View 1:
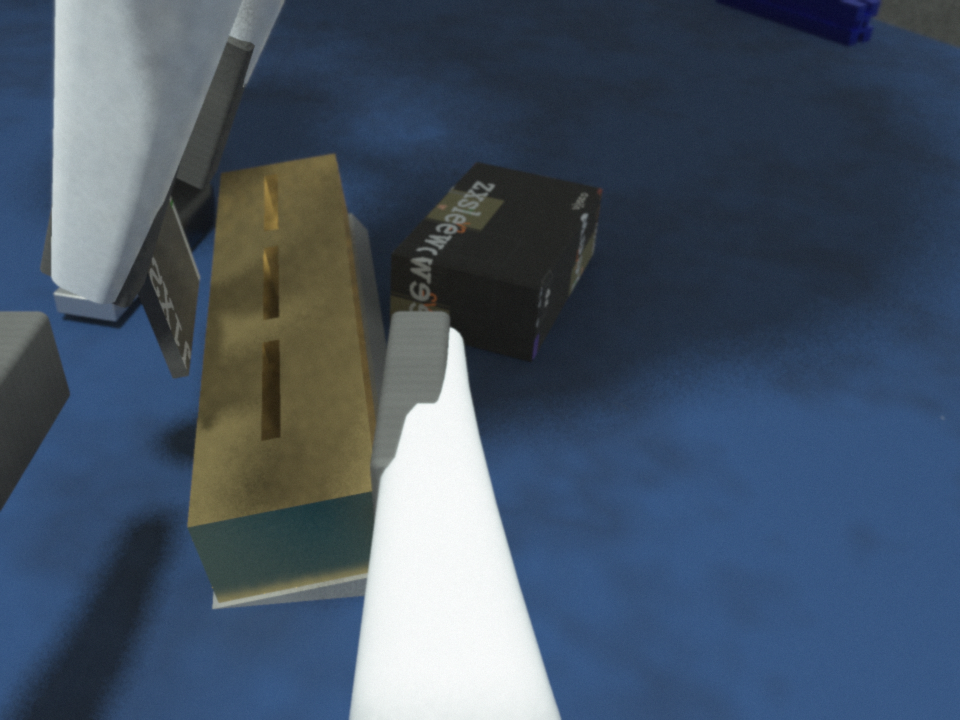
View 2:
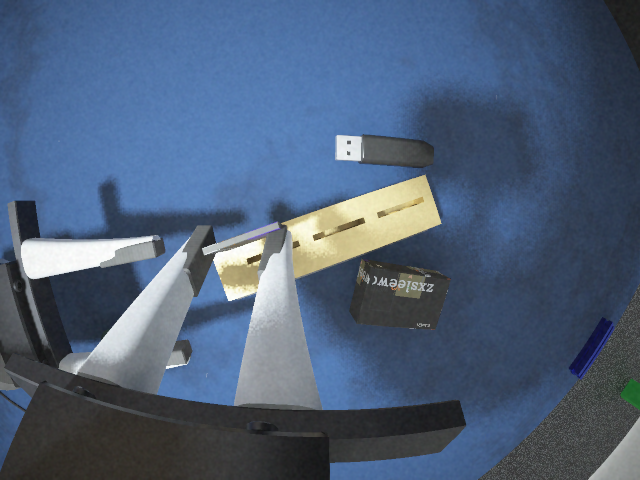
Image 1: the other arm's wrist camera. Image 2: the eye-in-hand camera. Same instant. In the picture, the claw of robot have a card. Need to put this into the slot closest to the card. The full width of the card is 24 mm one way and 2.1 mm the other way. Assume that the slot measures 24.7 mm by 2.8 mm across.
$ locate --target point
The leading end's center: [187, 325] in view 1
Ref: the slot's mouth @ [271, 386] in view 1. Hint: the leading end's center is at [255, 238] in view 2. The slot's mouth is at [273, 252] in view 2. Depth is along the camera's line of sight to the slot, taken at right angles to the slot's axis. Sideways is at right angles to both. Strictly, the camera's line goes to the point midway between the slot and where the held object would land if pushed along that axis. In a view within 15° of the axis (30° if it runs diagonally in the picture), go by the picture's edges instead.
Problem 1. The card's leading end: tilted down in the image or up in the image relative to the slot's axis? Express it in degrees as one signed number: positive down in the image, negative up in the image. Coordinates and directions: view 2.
+1
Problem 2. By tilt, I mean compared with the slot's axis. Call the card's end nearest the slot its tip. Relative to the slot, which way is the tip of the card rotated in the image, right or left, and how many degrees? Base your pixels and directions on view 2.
Right, 2 degrees
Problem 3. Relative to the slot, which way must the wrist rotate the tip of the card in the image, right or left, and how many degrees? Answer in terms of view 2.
Left, 2 degrees
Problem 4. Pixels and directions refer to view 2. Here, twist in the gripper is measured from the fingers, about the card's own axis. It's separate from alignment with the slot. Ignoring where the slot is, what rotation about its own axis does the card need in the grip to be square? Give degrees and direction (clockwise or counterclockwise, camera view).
19° clockwise
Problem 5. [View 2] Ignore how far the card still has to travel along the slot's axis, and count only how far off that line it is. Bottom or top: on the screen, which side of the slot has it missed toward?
top
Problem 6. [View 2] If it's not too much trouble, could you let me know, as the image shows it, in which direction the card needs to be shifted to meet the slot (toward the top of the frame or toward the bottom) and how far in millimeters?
Toward the bottom of the frame, 7 mm
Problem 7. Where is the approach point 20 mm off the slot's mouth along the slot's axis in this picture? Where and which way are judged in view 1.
[237, 276]
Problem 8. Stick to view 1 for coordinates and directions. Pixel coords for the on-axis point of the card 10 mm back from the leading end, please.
[164, 265]
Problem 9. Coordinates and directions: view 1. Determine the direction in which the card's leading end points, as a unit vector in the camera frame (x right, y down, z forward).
[0.12, 0.77, 0.62]
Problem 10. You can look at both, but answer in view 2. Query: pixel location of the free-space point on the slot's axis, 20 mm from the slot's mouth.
[269, 255]
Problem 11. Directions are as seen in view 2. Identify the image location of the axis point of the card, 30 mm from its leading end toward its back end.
[241, 238]
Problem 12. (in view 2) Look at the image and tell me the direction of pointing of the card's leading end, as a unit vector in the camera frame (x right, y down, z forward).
[-0.06, -0.01, 1.00]
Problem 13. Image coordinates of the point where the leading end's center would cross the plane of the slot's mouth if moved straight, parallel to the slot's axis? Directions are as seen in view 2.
[260, 237]
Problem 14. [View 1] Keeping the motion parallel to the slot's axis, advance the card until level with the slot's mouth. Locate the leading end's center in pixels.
[217, 410]
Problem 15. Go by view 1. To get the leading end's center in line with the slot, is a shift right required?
yes
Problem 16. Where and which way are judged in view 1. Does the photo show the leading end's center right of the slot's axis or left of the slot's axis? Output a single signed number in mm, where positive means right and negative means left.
-9
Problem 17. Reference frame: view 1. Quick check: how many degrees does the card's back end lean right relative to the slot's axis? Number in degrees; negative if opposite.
-1
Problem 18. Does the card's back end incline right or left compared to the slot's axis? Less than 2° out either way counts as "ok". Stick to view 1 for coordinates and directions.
ok
